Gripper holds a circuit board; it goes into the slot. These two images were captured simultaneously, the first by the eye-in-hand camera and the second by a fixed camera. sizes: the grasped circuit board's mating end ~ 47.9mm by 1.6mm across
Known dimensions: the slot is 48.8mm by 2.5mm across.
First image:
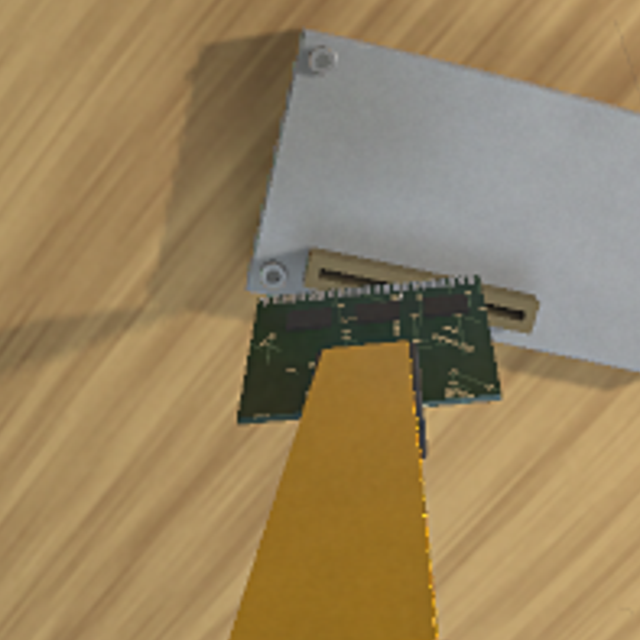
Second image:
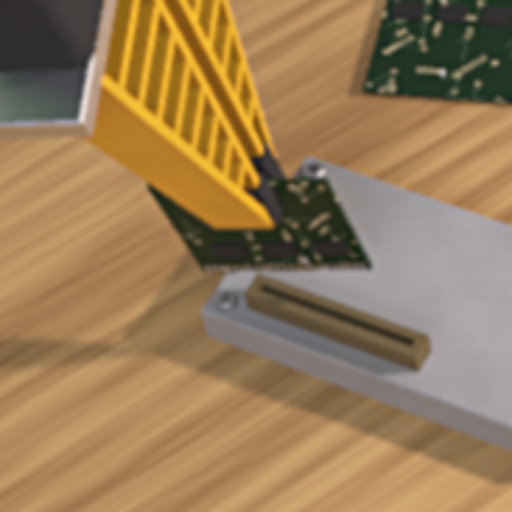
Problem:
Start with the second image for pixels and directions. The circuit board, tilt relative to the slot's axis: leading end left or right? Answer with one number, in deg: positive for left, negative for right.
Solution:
-9
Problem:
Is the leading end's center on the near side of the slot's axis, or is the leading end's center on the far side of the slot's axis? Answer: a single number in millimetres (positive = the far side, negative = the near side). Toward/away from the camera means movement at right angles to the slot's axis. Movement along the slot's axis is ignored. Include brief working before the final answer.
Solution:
The second image: leading end at (287, 268), slot at (335, 314)
The first image: leading end at (368, 288), slot at (424, 295)
Let g be the gap along the axis, d the offset away from the second image's camera, and s the offset to the right in the second image
s ≈ -9.6 mm
In the second image it looks 15.0 mm out along the axis: 0.61 g + 0.79 d + 0.01 s = 15.0
In the first image it looks -5.9 mm out along the axis: 0.32 g - 0.94 d - 0.07 s = -5.9
Solving: g = 10.9 mm, d = 10.7 mm
Final answer: 10.7
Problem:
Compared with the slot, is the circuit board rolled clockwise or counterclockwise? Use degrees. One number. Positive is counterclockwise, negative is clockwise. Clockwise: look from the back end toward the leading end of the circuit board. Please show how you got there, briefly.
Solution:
Across its leading end, its midline runs from (206, 270) to (370, 267)
Matched to the slot, that would run from (215, 243) to (362, 294)
So it's rolled about 21° counterclockwise
Final answer: 21
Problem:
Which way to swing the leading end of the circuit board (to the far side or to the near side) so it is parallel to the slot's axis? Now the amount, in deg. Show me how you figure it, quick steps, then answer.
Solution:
Leading end at (287, 268)
20 mm back along its center line: (266, 233)
If it were straight, that would be at (275, 222)
The difference has a component of 7.4 px to the near side
At about 2.92 px/mm, that's 7.4 / 2.92 = 2.5 mm
Its back end leans asin(2.5 / 20) = 7° that way, so its leading end points to the far side
Final answer: 7° to the near side
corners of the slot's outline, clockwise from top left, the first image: (320, 268), (526, 311), (523, 321), (317, 278)
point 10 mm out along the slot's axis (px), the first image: (429, 308)
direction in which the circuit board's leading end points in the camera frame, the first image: [0.00, -0.54, 0.84]
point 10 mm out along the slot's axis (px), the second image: (330, 292)
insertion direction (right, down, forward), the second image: [0.09, 0.54, 0.83]
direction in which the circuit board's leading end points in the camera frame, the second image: [0.20, 0.40, 0.90]
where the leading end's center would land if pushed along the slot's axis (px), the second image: (294, 292)
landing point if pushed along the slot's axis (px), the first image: (365, 274)
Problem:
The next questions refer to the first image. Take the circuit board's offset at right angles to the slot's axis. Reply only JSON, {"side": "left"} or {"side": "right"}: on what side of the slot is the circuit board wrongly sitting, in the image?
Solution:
{"side": "left"}
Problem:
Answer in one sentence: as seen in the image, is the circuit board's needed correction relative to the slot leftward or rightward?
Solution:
Its needed correction is rightward.
